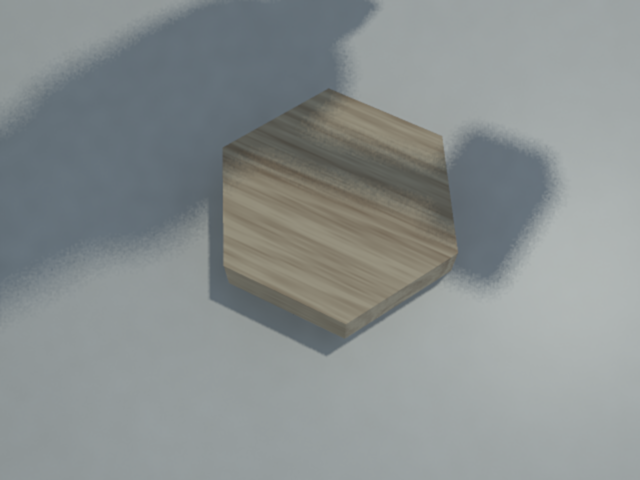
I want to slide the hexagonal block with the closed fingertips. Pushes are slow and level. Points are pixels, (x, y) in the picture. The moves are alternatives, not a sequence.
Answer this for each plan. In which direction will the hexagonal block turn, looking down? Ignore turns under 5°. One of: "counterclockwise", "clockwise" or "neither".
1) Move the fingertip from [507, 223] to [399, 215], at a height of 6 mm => neither
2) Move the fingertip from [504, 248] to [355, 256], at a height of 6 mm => clockwise
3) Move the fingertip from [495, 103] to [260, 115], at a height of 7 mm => counterclockwise
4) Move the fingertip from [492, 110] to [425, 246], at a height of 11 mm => clockwise
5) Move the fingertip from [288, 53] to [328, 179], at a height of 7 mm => neither
